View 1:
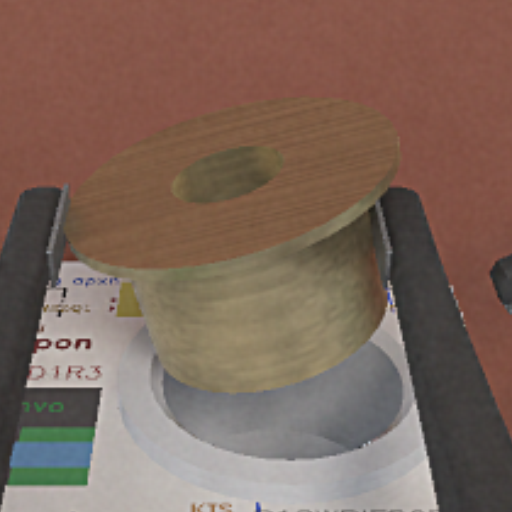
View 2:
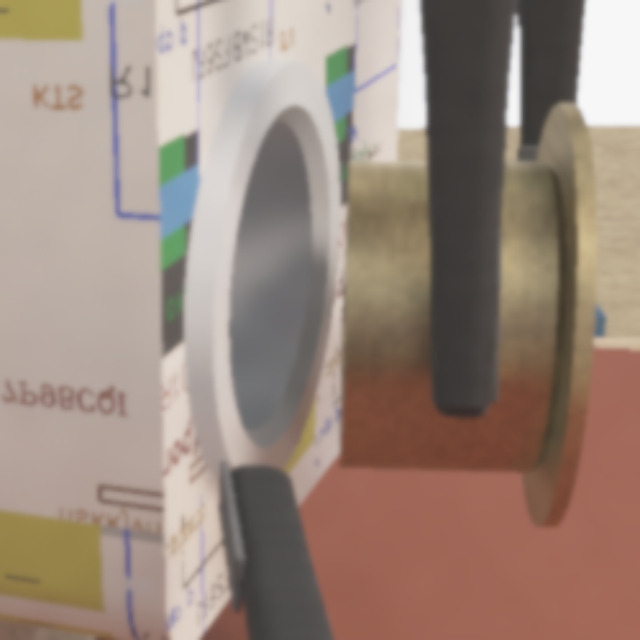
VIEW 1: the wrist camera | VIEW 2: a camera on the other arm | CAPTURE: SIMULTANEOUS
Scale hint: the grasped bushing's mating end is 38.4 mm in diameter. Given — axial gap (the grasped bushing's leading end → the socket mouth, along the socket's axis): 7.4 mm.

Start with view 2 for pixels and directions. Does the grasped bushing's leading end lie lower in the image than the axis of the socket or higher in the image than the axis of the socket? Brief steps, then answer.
Leading end at (343, 316), socket at (283, 279)
Gap along the axis ≈ 7.4 mm
Pushed straight in, it lands at (287, 311)
Its miss has a component of 31.9 px down in the image
Scale that way ≈ 7.94 px/mm
Offset = 31.9 / 7.94 = 4.0 mm
Final answer: Lower
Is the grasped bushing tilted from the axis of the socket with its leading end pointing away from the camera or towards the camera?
Towards
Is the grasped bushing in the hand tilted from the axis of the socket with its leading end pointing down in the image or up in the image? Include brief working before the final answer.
Leading end at (343, 316)
20 mm back along its center line: (506, 318)
If it were straight, that would be at (504, 330)
The difference has a component of 12.0 px up in the image
At about 8.19 px/mm, that's 12.0 / 8.19 = 1.5 mm
Its tail end leans asin(1.5 / 20) = 4° that way, so its leading end points down in the image
Final answer: Down
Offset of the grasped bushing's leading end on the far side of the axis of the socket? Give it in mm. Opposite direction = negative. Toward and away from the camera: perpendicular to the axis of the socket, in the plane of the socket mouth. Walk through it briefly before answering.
View 2: leading end at (343, 316), socket at (283, 279)
View 1: leading end at (270, 316), socket at (282, 371)
Let g be the gap along the axis, d the offset away from view 2's camera, and s the offset downward in view 2
s ≈ 4.0 mm
In view 2 it looks 8.0 mm out along the axis: 0.96 g + 0.28 d = 8.0
In view 1 it looks -2.4 mm across the axis (right is positive): -0.97 d + 0.23 s = -2.4
Solving: g = 7.3 mm, d = 3.4 mm
Final answer: 3.4
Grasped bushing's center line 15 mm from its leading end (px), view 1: (246, 238)
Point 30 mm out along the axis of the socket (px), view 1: (288, 206)
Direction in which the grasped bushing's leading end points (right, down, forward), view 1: [0.26, 0.85, 0.45]
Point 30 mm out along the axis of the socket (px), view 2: (526, 298)
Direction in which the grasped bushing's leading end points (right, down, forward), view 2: [-0.99, -0.03, 0.15]
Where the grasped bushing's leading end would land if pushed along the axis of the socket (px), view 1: (269, 354)
